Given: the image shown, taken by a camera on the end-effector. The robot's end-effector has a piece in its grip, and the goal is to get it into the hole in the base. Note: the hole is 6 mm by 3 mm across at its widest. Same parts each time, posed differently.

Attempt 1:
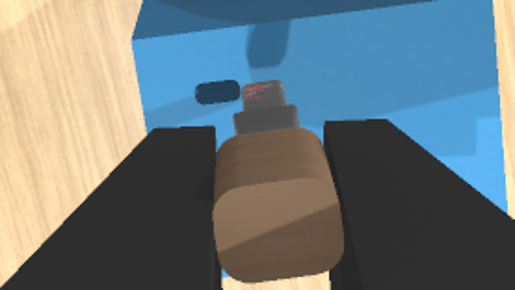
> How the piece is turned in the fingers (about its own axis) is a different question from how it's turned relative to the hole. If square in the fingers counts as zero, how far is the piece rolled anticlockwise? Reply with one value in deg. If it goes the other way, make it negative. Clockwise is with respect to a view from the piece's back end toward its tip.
6
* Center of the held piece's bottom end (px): (262, 88)
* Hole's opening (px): (217, 92)
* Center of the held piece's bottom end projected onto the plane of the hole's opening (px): (261, 81)
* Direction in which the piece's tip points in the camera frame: [0.02, -0.18, 0.98]
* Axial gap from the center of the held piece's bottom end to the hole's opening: 2.7 mm

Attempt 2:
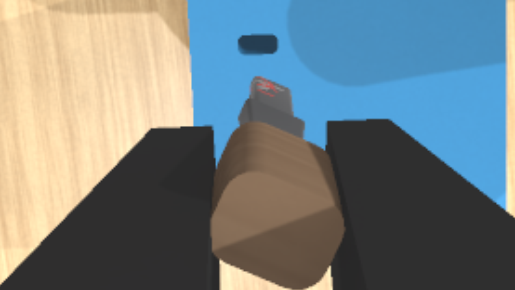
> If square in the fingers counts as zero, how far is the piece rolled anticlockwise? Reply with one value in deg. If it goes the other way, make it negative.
-26
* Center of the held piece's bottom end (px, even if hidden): (270, 87)
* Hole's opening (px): (257, 44)
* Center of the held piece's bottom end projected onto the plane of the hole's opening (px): (269, 51)
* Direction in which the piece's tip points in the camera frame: [0.05, -0.18, 0.98]
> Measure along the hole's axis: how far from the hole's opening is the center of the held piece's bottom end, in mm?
Unclear from nearly end-on: about 16 to 33 mm. A side view would settle it.

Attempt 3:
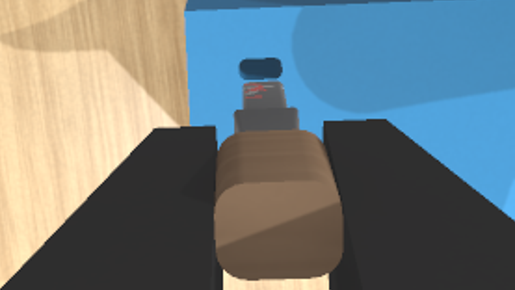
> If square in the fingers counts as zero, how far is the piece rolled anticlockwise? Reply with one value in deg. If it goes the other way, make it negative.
0
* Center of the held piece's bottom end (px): (262, 88)
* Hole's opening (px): (260, 68)
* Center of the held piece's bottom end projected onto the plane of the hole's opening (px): (260, 68)
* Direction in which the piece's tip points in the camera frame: [0.02, -0.18, 0.98]
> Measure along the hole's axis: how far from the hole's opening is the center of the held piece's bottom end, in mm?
Unclear from nearly end-on: about 5 to 21 mm. A side view would settle it.
